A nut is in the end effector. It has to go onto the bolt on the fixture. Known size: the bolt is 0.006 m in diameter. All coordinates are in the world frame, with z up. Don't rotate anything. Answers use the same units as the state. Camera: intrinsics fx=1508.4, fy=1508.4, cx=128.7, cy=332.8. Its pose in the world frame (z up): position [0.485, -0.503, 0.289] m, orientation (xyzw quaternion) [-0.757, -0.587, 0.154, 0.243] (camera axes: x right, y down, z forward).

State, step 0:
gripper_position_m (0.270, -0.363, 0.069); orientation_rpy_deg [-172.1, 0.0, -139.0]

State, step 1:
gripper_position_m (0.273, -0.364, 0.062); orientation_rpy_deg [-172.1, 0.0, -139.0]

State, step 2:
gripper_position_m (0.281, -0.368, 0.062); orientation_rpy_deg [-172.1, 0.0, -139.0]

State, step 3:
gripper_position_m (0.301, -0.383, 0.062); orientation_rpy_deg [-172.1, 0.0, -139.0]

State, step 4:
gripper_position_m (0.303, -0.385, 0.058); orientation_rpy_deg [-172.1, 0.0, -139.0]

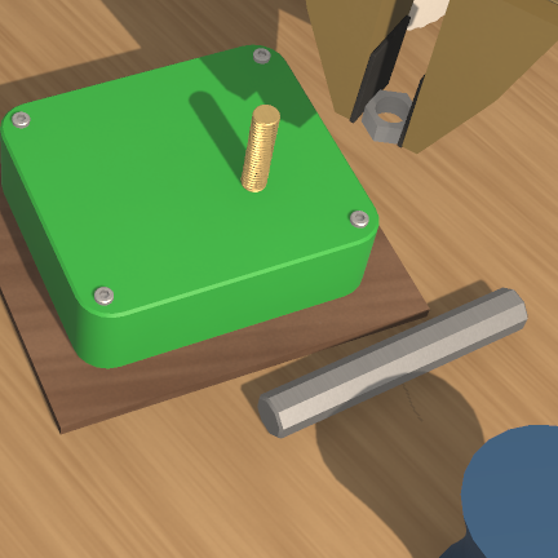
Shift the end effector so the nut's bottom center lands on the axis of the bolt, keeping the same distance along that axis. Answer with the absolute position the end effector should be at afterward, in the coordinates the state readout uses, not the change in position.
(0.288, -0.405, 0.058)
